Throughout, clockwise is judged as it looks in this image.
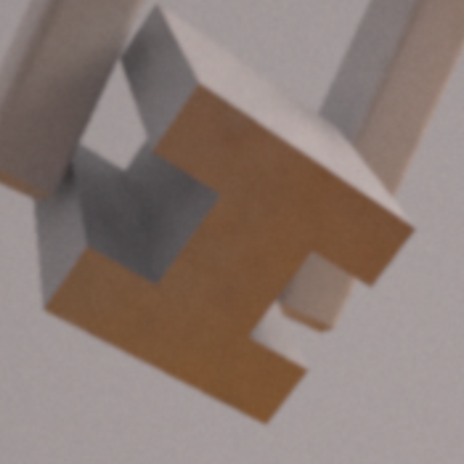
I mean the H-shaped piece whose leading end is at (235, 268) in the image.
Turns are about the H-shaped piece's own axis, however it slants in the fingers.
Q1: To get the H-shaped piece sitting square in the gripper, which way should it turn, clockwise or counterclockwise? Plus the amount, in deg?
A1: 5° counterclockwise
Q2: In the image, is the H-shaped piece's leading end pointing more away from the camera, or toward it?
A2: Toward
